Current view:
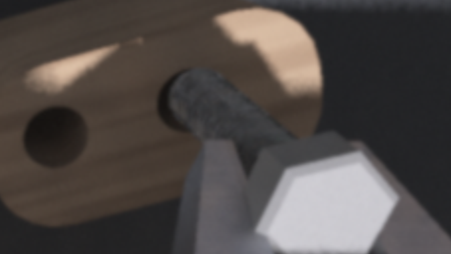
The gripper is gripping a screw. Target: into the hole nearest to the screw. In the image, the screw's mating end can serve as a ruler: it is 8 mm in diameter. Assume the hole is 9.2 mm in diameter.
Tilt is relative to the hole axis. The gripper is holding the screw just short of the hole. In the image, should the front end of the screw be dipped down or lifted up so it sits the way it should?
down

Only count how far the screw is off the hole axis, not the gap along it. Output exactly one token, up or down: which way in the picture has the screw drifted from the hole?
up
